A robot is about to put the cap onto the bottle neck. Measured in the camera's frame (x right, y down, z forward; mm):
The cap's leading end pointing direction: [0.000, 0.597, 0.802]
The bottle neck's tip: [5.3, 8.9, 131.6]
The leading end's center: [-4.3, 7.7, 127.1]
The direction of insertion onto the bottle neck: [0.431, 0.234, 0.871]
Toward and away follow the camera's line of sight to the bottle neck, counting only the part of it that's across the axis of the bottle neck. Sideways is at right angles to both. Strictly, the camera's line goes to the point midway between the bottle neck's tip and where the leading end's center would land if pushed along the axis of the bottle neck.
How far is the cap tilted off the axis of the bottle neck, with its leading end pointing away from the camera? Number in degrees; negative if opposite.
14
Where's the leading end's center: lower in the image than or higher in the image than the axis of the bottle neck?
Lower
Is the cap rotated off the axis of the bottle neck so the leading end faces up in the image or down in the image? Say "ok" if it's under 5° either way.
Down
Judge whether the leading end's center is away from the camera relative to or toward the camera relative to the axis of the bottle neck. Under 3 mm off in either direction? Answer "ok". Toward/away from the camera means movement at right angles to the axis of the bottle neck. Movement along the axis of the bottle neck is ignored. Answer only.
Away
